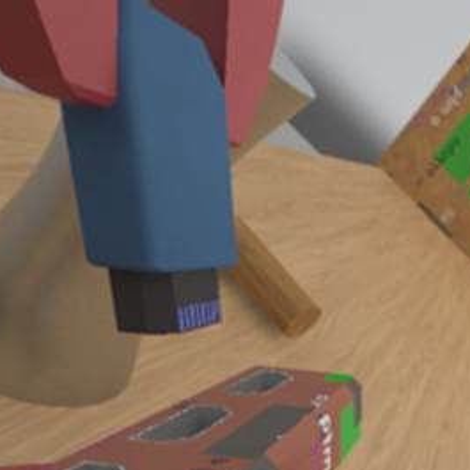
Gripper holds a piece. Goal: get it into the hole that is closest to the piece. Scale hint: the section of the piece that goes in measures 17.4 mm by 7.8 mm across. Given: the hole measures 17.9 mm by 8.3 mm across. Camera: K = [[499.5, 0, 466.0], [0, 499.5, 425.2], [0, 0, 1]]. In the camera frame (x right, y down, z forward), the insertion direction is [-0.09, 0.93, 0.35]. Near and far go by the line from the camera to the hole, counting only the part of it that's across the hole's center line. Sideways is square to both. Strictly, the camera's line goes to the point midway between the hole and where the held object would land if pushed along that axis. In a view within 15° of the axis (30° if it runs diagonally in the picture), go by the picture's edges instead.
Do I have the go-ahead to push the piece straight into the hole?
Yes. It's lined up and straight, so slide it straight in.
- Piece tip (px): (178, 326)
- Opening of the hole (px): (190, 422)
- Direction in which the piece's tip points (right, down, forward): [-0.09, 0.93, 0.35]
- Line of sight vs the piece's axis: 80°
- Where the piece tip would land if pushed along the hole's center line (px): (190, 422)
